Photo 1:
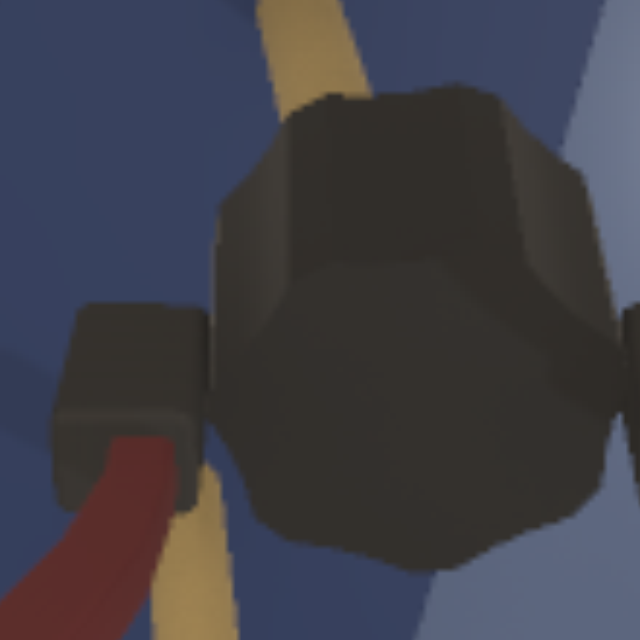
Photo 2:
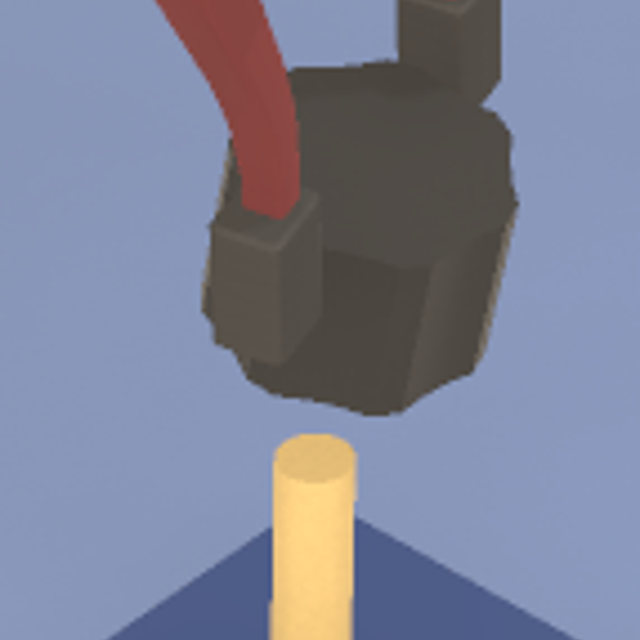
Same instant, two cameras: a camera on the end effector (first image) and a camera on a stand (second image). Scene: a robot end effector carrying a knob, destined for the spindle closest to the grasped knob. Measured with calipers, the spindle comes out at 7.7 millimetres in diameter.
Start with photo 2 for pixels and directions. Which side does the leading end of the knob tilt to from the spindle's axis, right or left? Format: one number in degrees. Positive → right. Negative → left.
-7
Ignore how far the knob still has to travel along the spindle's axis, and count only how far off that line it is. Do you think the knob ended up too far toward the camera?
No
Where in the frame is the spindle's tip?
(314,458)
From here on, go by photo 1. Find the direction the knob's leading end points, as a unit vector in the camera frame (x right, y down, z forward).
[-0.03, -0.54, 0.84]
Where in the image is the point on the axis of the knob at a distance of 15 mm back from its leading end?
(416,370)
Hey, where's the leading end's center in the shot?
(405,240)
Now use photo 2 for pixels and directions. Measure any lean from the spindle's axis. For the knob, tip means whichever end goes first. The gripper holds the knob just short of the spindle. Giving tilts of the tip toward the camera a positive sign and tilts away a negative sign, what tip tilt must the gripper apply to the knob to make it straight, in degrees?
+9°
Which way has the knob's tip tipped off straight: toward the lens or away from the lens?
Away from the lens, by 9°.
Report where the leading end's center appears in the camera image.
(345,311)
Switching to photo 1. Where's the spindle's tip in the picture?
(337,144)
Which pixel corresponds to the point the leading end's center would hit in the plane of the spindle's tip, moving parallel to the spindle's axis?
(378,158)
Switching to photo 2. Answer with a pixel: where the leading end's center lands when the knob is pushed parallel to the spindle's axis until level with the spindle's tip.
(342,443)
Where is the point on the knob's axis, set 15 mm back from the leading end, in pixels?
(369,199)
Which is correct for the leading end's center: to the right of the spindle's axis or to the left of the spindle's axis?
Right
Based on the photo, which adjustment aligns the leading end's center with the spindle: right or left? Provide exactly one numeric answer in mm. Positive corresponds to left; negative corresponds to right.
3
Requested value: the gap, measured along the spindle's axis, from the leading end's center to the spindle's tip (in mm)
16
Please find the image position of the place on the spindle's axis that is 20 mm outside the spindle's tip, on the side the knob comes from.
(318,287)
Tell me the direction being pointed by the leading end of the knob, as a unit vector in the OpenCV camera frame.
[-0.20, 0.75, 0.63]
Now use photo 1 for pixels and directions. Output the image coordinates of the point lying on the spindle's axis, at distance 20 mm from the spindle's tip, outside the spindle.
(367,252)
